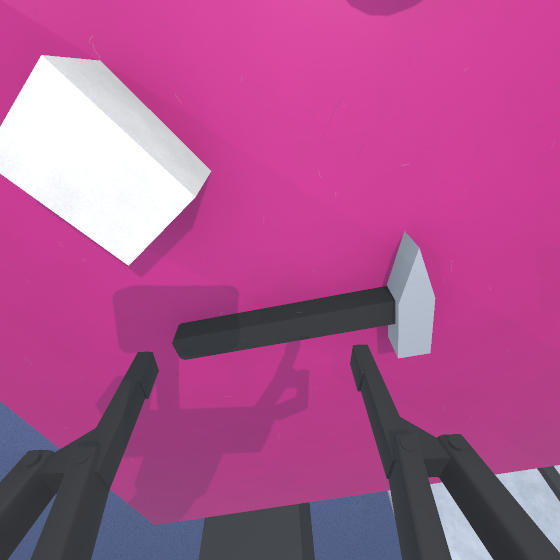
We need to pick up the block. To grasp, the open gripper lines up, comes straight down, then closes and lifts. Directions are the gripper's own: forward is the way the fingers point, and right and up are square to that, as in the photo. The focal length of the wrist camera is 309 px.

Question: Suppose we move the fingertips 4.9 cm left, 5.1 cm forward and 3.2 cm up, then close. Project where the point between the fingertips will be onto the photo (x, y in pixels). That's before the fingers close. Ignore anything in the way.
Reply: (158, 243)

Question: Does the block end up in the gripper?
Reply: No.
